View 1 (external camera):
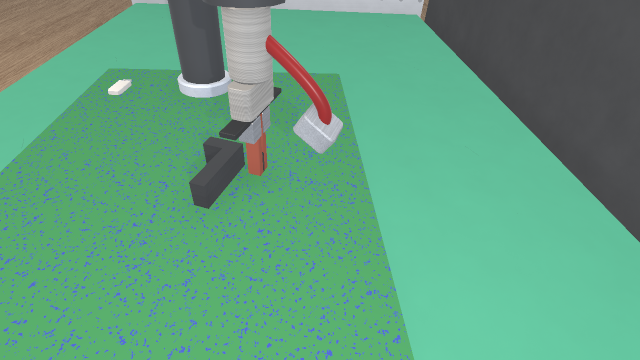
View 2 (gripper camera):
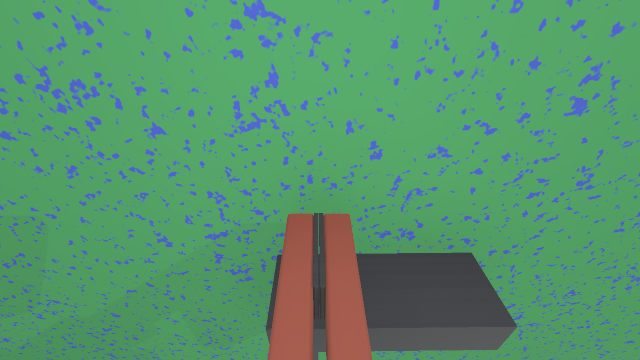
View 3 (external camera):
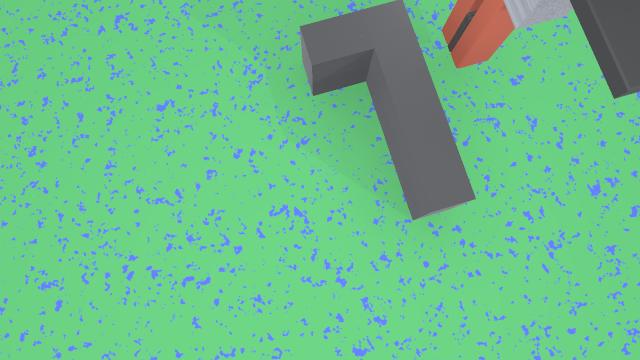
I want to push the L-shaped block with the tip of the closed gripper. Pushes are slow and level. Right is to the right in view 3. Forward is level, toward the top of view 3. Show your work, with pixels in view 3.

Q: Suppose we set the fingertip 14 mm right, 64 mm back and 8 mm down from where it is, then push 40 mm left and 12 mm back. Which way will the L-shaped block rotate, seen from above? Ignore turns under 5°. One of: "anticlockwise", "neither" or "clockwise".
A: Center of mass: [390, 100]
Path: [499, 185] to [411, 211]
Looking along the push, its line passes 48 mm left of the center of mass.
Pushing on the left turns it clockwise.
Answer: clockwise
